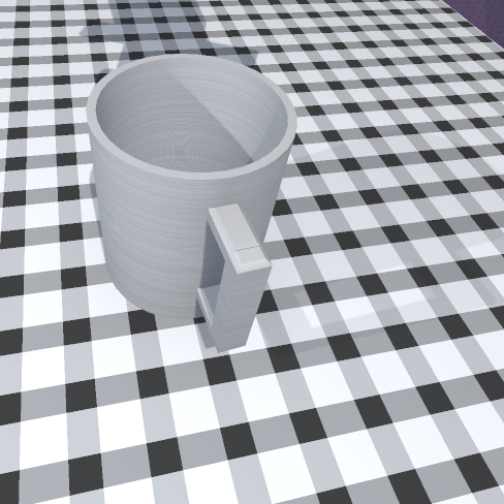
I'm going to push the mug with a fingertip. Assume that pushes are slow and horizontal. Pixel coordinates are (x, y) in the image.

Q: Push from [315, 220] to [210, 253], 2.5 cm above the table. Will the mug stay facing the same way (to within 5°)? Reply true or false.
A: false
